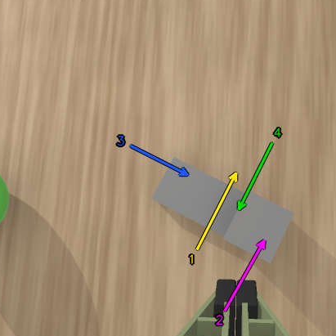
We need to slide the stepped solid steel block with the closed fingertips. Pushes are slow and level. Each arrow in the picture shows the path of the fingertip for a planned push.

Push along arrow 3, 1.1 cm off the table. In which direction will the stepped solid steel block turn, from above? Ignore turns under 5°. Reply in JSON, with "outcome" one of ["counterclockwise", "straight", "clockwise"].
{"outcome": "straight"}
